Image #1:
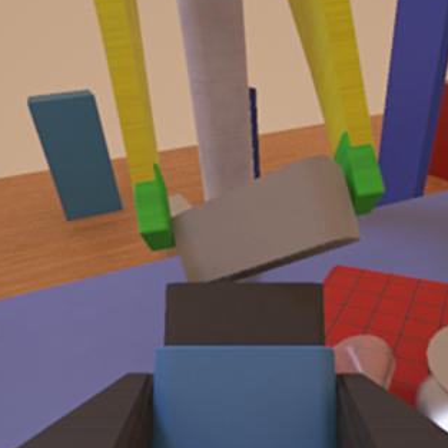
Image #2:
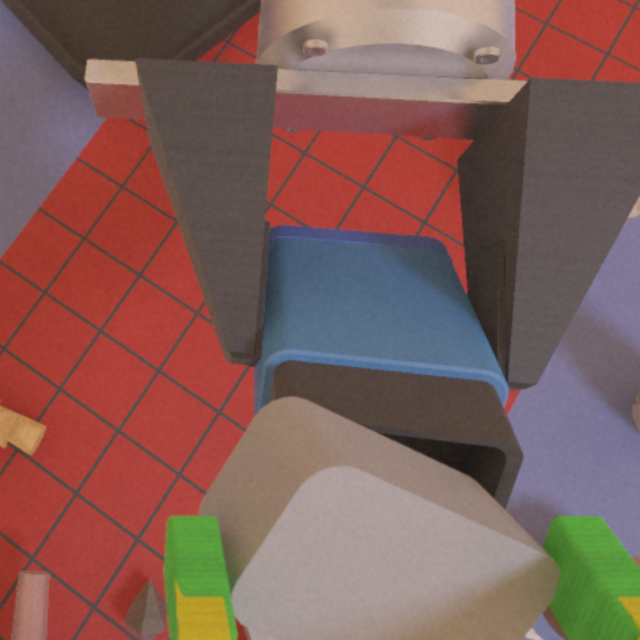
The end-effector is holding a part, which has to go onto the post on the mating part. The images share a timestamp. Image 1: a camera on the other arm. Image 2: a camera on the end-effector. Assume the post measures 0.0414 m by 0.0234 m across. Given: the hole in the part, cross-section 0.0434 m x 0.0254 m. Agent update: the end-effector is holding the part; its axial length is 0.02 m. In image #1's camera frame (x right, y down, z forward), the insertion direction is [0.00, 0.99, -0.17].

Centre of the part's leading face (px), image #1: (274, 265)
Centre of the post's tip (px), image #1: (244, 293)
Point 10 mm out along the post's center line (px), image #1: (244, 259)
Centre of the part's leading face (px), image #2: (343, 506)
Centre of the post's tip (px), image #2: (387, 478)
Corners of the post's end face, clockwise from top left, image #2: (277, 414), (528, 444), (494, 540), (263, 508)
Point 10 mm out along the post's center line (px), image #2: (396, 522)
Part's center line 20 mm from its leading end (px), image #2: (399, 590)
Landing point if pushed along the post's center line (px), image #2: (338, 471)
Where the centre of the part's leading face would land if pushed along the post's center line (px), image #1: (275, 293)

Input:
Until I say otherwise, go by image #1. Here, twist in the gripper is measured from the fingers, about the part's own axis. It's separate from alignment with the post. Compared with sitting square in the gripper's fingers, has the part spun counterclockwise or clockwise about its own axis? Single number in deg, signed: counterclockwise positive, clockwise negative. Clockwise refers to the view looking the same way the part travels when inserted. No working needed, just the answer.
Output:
-28

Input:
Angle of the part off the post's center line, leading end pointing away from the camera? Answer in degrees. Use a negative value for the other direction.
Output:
13

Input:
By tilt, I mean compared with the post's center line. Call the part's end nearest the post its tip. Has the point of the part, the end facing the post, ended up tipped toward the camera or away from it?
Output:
Away from it

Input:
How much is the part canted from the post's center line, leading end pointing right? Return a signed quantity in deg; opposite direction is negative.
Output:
16

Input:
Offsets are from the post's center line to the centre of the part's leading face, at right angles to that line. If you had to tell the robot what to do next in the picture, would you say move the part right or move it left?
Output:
I'd say move it left.

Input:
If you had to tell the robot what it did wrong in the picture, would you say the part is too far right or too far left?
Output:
I'd say it's too far right.

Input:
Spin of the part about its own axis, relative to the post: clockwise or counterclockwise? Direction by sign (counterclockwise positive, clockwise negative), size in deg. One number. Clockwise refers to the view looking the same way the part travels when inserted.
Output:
-28
